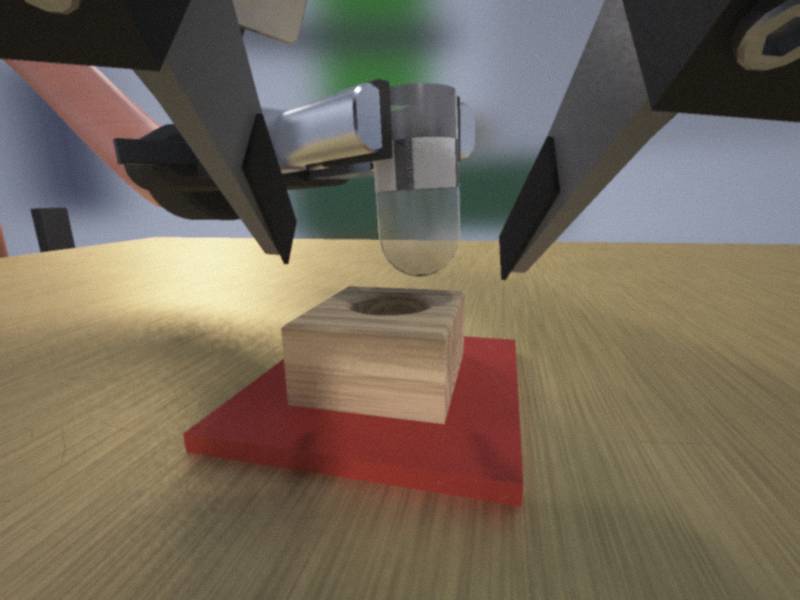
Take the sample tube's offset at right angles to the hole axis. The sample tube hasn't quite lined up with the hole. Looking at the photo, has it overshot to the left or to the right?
It has overshot to the right.
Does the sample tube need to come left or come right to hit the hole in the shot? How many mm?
Left, 11.4 mm
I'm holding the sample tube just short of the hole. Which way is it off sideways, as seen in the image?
Right.
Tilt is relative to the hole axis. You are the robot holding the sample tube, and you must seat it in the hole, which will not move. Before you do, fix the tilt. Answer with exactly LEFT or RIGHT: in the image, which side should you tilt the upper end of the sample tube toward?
RIGHT
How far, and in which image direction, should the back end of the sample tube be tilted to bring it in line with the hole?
2.5° to the right
